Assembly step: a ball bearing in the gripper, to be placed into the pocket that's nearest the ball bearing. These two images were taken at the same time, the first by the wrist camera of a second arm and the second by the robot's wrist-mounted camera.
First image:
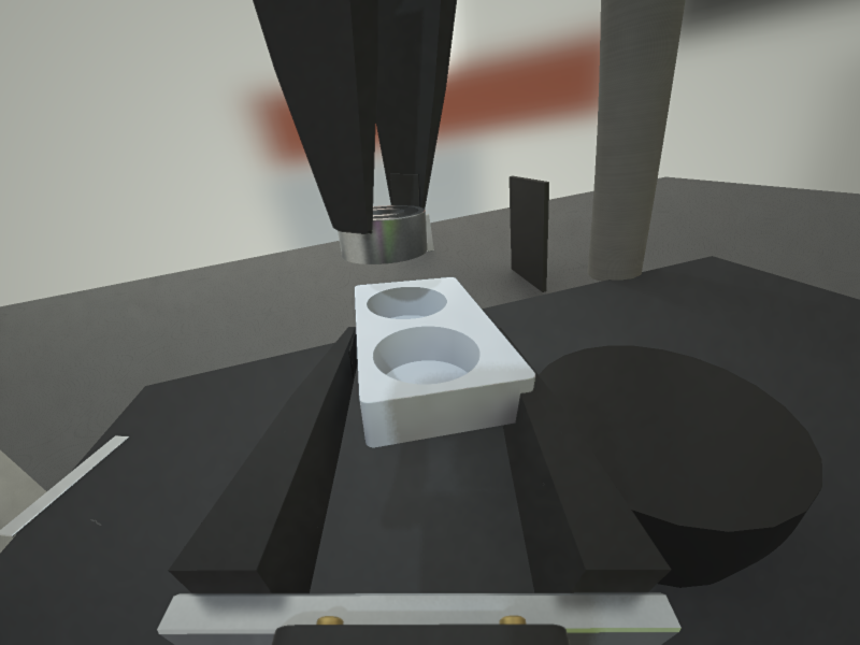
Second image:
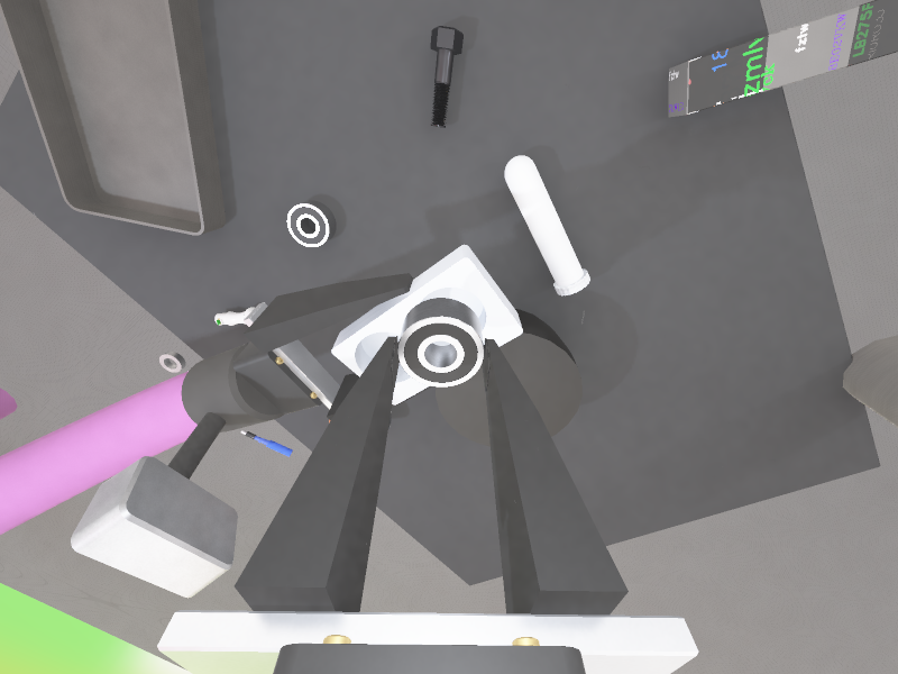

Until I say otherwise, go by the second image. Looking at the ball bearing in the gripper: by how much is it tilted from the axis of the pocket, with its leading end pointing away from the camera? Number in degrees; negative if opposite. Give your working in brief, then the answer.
Leading end at (441, 333)
10 mm back along its center line: (441, 345)
If it were straight, that would be at (441, 346)
The difference has a component of 0.5 px towards the camera
At about 1.85 px/mm, that's 0.5 / 1.85 = 0.3 mm
Its back end leans asin(0.3 / 10) = 2° that way, so its leading end points away from the camera
Answer: +2

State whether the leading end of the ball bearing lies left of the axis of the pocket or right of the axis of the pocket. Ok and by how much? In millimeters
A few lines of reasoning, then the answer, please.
Leading end at (441, 333), pocket at (450, 319)
Gap along the axis ≈ 24.0 mm
Pushed straight in, it lands at (442, 307)
Its miss has a component of 8.3 px left
Scale that way ≈ 1.92 px/mm
Offset = 8.3 / 1.92 = 4.3 mm
Answer: Left, 4.3 mm

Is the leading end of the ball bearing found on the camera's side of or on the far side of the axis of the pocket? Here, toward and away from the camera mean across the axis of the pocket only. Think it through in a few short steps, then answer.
The second image: leading end at (441, 333), pocket at (450, 319)
The first image: leading end at (385, 251), pocket at (407, 301)
Let g be the gap along the axis, d the offset away from the second image's camera, and s the offset to the right in the second image
s ≈ -4.3 mm
In the second image it looks 6.5 mm out along the axis: 0.53 g + 0.85 d + 0.02 s = 6.5
In the first image it looks 21.9 mm out along the axis: 0.92 g - 0.2 d + 0.35 s = 21.9
Solving: g = 23.9 mm, d = -7.1 mm
Answer: Camera's side

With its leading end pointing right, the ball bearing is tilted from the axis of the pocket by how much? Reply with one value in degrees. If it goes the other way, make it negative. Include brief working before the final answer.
Leading end at (441, 333)
10 mm back along its center line: (441, 345)
If it were straight, that would be at (441, 346)
The difference has a component of 0.3 px left
At about 2.3 px/mm, that's 0.3 / 2.3 = 0.1 mm
Its back end leans asin(0.1 / 10) = 1° that way, so its leading end points right
Answer: +1
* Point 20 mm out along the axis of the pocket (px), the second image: (451, 341)
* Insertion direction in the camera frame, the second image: [0.00, -0.57, 0.82]
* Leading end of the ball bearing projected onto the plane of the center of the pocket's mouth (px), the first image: (388, 302)
